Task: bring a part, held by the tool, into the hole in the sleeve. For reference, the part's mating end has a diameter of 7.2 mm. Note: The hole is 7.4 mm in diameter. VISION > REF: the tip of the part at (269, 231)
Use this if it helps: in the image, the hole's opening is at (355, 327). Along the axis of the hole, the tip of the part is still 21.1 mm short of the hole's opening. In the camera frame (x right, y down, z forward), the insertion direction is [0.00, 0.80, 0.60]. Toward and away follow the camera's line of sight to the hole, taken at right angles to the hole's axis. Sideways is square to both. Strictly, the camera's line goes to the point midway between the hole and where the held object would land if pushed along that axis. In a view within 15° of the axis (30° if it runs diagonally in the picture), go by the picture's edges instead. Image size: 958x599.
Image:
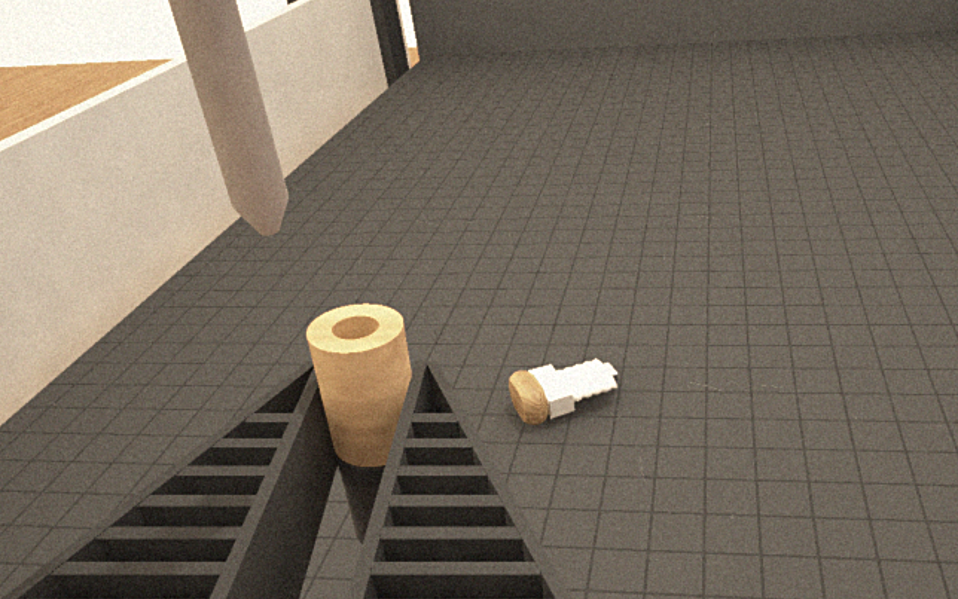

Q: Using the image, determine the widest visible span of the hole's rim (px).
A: 48
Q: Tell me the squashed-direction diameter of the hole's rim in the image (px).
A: 23
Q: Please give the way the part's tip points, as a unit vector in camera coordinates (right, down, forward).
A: [0.05, 0.82, 0.57]
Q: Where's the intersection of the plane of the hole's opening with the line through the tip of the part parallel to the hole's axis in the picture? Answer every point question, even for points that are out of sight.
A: (302, 363)
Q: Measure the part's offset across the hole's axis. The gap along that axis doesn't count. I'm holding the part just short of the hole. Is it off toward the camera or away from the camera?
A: It's off toward the camera.
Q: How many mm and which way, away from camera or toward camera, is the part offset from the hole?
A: 7.9 mm toward the camera.
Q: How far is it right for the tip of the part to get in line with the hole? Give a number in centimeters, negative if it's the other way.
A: +0.88
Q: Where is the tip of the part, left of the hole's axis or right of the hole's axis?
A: Left
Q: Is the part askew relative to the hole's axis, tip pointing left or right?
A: Right
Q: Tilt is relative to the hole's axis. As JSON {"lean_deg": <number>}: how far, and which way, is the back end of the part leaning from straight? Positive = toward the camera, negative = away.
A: {"lean_deg": -3}
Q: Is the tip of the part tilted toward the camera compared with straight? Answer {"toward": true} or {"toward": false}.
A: {"toward": true}
